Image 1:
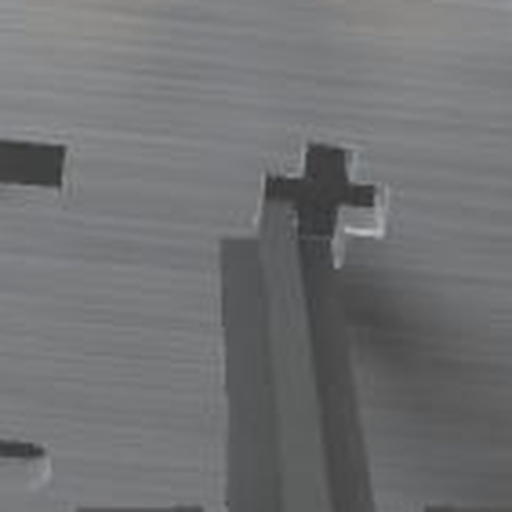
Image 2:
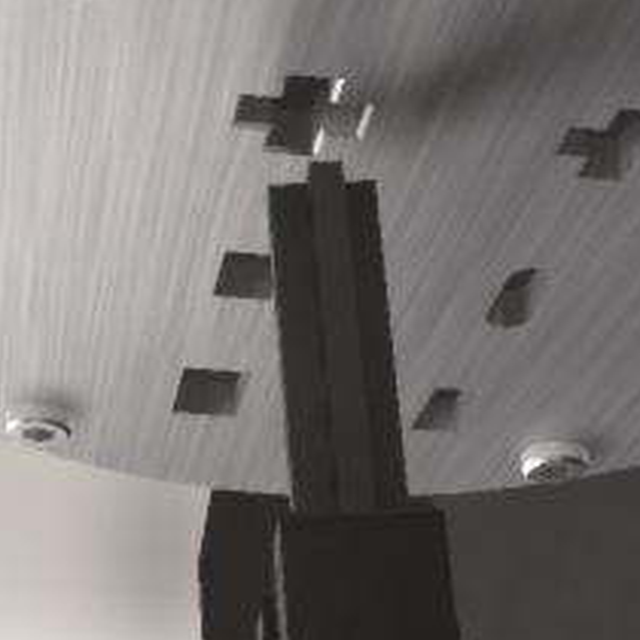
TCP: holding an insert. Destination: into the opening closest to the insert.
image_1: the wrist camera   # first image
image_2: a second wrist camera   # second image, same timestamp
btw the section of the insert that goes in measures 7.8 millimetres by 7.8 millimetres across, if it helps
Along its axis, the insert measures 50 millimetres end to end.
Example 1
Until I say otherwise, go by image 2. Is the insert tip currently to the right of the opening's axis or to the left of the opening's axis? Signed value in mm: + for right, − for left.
1.4
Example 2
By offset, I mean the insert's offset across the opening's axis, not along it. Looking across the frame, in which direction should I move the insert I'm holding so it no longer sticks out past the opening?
To the left.
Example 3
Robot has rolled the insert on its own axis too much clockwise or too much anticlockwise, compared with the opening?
anticlockwise
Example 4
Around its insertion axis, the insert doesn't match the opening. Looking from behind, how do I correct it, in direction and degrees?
Clockwise by 6°
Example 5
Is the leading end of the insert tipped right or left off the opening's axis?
left
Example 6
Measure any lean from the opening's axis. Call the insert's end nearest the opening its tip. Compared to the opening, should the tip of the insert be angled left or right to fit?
Right.
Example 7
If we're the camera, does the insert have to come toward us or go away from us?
toward us
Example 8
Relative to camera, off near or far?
Far
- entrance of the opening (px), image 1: [323, 205]
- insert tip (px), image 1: [274, 253]
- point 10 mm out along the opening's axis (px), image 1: [338, 279]
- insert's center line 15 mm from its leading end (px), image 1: [289, 401]
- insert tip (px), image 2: [320, 191]
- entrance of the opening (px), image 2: [301, 117]
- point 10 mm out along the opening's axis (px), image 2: [301, 239]
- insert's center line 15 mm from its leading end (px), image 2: [337, 376]
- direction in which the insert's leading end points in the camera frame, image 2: [-0.05, -0.94, 0.32]
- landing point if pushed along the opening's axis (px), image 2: [320, 148]
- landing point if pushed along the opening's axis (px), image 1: [271, 227]
